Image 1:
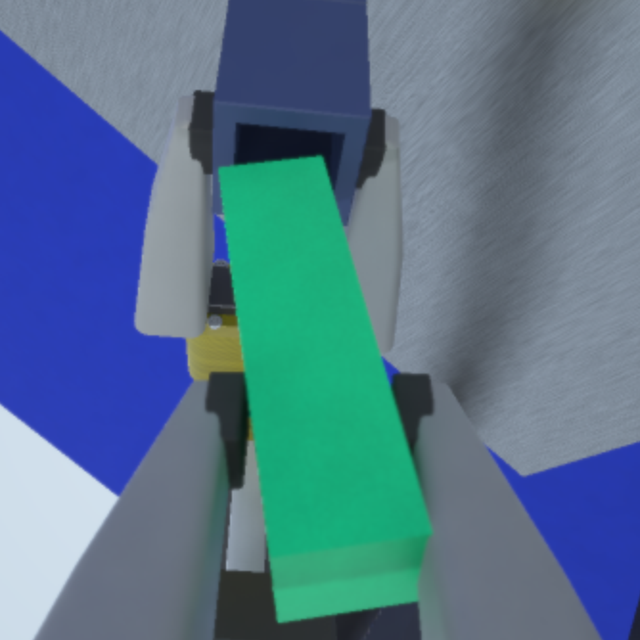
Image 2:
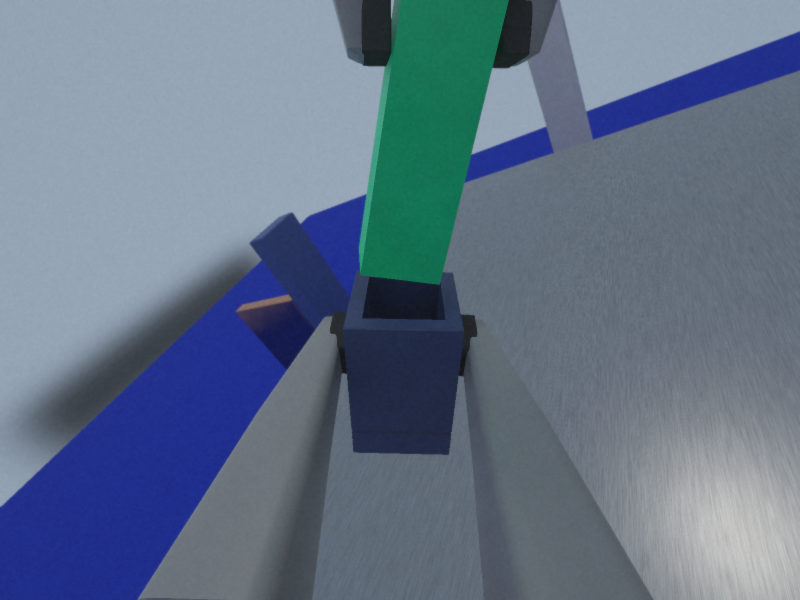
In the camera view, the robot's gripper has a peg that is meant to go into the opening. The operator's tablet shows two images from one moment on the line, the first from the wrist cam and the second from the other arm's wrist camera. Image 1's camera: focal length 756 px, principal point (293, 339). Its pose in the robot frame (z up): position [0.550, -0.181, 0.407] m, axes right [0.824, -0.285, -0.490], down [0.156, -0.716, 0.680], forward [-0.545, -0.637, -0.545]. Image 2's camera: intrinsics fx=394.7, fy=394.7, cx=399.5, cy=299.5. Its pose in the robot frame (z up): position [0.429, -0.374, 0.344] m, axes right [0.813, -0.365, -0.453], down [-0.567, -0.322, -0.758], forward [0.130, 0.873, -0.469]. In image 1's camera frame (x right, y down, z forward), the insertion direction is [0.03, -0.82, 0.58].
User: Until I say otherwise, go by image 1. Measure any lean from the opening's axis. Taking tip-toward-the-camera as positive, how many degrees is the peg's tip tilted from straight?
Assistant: -7 degrees
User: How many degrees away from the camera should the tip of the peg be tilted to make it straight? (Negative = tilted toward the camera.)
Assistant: -7°
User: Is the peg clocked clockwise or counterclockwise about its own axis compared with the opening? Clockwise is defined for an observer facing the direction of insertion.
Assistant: Counterclockwise
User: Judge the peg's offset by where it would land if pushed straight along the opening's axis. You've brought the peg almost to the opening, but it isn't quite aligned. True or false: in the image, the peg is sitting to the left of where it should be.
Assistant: True
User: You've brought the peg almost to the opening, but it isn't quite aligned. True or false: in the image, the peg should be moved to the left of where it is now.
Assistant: False
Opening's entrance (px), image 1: (285, 169)
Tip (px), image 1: (273, 203)
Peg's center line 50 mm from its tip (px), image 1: (307, 374)
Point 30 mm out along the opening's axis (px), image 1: (280, 267)
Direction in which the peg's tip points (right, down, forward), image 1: [-0.14, -0.74, 0.66]
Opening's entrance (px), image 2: (404, 296)
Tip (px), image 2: (396, 265)
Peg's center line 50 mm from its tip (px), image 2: (431, 78)
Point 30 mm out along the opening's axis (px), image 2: (405, 205)
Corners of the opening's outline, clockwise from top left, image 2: (369, 277), (440, 278), (445, 320), (362, 318)
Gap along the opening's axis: 11.3 mm
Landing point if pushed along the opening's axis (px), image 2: (396, 296)
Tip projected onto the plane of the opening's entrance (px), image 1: (275, 169)
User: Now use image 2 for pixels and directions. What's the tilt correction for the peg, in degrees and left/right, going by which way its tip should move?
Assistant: 10° right
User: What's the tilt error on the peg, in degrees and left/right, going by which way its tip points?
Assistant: 10° left
